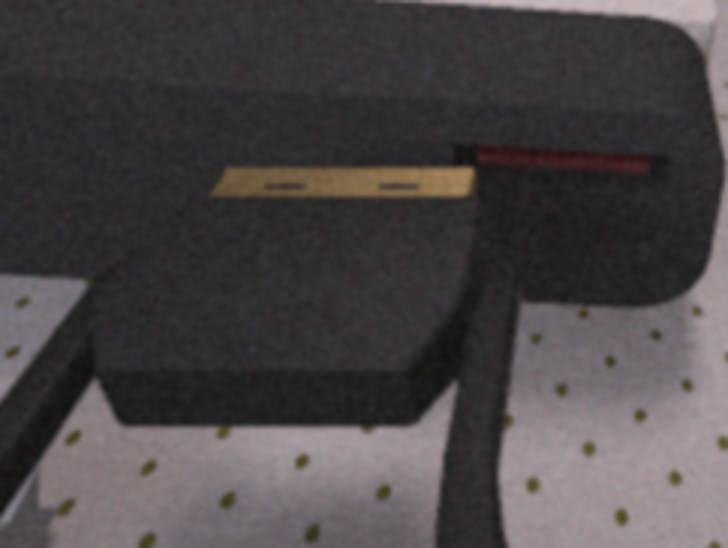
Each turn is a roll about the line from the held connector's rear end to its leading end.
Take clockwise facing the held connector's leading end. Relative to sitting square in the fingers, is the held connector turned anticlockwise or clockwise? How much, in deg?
0 degrees
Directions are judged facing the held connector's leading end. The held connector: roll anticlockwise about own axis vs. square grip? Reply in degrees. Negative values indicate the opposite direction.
0
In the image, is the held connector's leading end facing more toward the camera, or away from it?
Away
